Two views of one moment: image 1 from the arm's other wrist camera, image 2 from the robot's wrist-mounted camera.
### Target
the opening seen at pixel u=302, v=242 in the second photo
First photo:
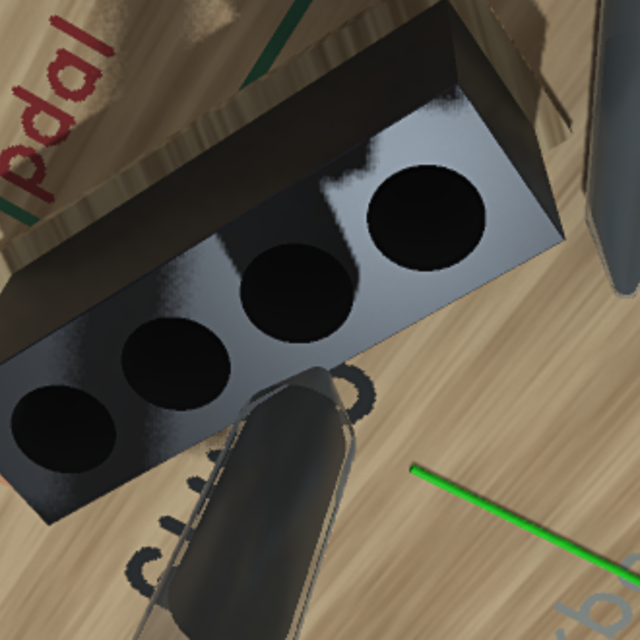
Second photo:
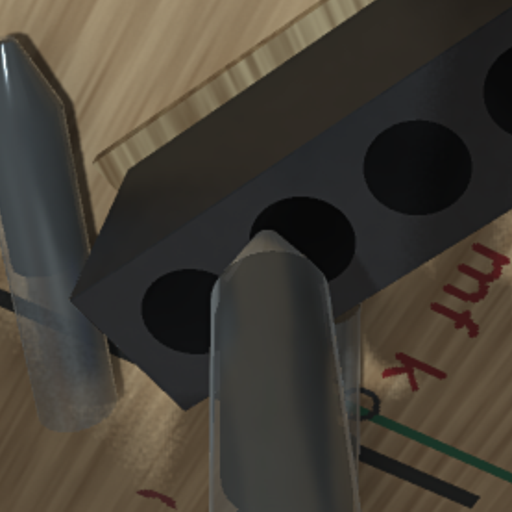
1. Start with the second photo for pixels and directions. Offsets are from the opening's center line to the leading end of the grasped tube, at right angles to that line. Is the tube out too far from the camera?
No
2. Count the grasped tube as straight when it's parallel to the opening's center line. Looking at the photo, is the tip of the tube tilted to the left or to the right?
To the left.
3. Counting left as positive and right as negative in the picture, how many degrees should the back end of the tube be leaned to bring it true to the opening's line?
8.7°
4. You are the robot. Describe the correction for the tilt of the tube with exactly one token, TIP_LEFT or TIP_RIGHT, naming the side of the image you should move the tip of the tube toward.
TIP_RIGHT
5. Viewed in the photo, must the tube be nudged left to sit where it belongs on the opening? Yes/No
No
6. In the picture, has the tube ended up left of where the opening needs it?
Yes
